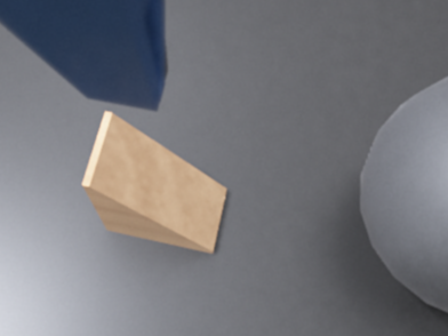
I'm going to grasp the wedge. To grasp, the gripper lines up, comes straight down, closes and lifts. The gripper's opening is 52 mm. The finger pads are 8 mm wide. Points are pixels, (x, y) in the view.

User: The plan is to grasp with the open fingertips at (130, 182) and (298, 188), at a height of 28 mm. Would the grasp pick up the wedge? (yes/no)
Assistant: no
